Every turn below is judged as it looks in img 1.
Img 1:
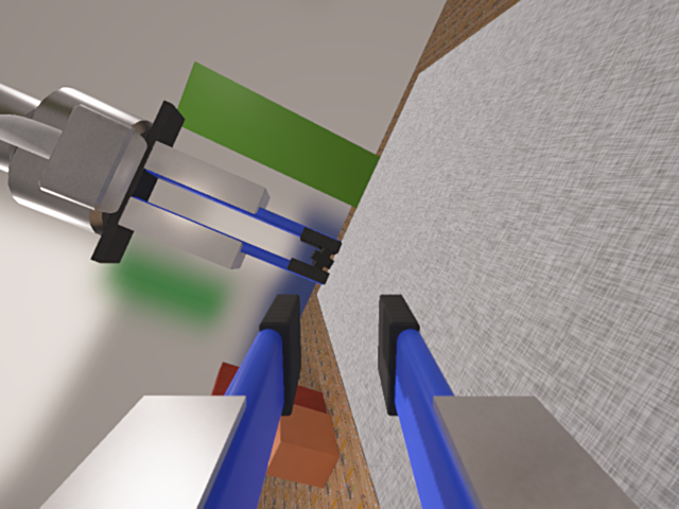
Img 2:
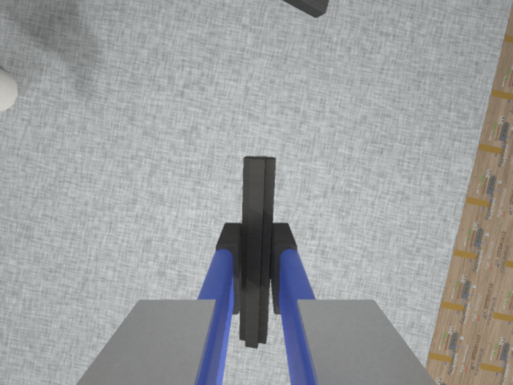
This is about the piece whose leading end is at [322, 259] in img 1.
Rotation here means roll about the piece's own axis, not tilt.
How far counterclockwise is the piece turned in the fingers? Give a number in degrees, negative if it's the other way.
-9

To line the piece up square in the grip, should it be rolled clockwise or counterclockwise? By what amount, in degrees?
9 degrees counterclockwise
